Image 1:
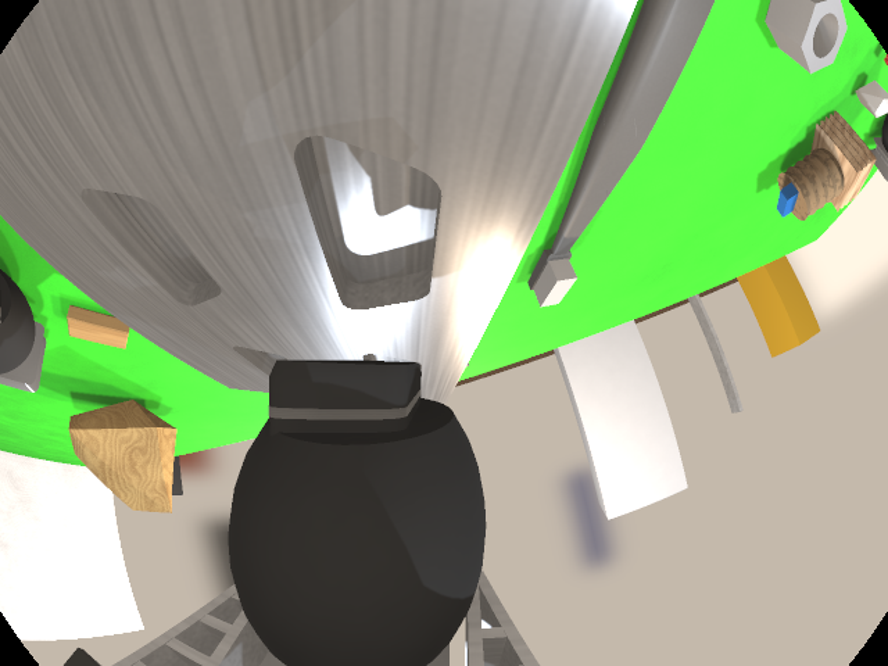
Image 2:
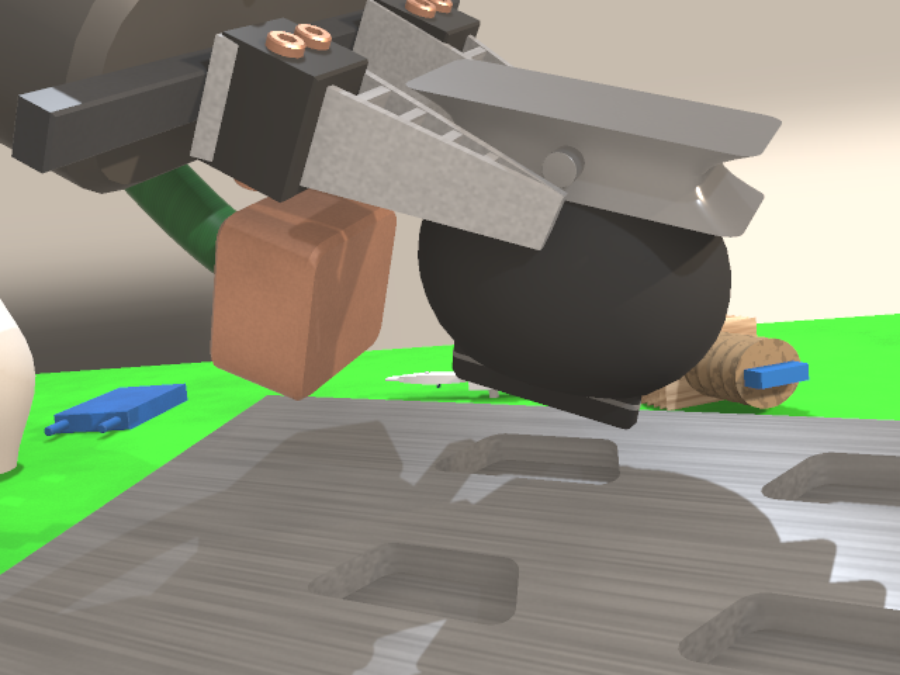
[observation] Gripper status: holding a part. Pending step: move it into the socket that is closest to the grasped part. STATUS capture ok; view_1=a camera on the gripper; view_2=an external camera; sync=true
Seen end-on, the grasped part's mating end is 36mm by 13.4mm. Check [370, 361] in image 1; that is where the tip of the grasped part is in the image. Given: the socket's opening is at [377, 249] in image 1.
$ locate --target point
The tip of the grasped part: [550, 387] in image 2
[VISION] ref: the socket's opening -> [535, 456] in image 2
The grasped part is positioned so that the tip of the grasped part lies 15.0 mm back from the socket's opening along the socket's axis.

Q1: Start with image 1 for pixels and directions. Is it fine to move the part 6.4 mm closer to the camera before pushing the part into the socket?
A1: Not yet. Tilt the part's back end 3° left and 19° closer to the camera, pivoting on its leading end. Roll it 5° clockwise, as seen from its back end. Then make that move, and slide it straight in.
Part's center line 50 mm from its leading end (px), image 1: [378, 626]
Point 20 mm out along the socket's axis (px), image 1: [361, 384]
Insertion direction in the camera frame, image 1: [0.00, -0.92, 0.40]
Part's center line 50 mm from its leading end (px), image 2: [588, 129]
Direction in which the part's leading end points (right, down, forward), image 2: [-0.08, 0.88, 0.48]
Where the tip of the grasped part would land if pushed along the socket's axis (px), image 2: [564, 458]
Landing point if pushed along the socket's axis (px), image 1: [379, 274]

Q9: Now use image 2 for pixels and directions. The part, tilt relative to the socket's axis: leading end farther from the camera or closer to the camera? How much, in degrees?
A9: Farther, 10°

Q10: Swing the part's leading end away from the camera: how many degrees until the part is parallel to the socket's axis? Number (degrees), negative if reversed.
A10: -10

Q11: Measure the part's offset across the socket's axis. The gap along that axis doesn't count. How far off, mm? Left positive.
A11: -5.5 mm

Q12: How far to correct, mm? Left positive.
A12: 5.5 mm
